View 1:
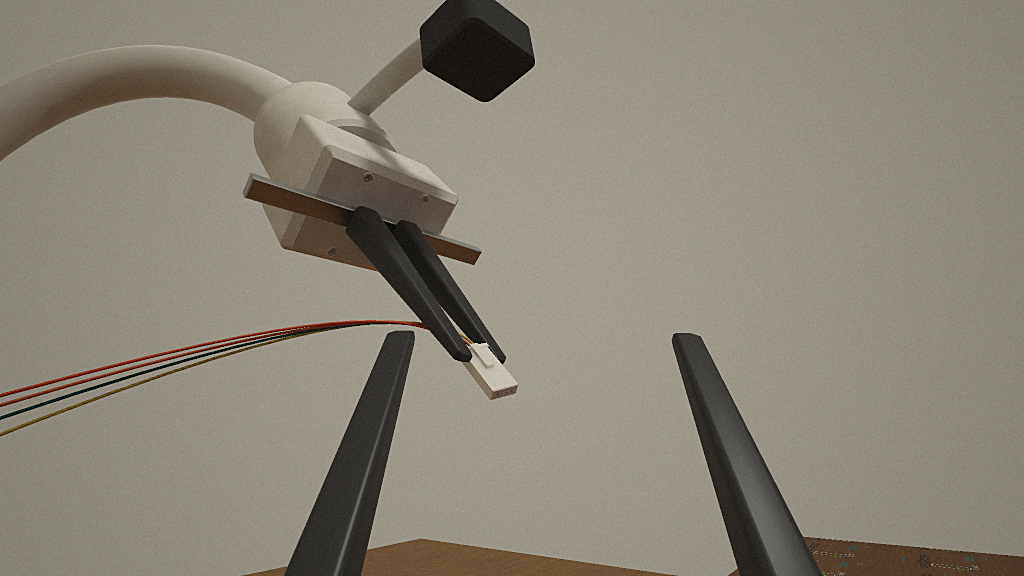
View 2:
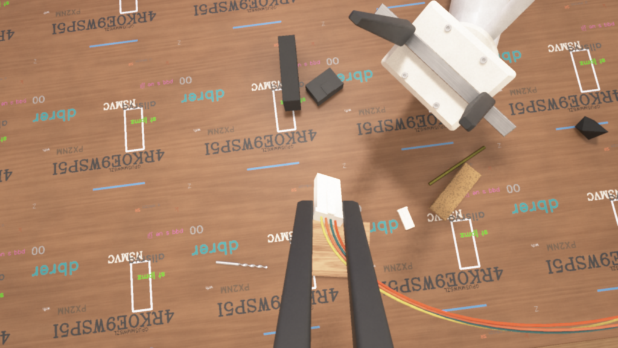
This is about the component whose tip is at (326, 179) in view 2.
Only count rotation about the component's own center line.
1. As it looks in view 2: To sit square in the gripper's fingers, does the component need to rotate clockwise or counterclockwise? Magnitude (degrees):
20° counterclockwise
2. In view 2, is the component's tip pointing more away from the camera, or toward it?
away
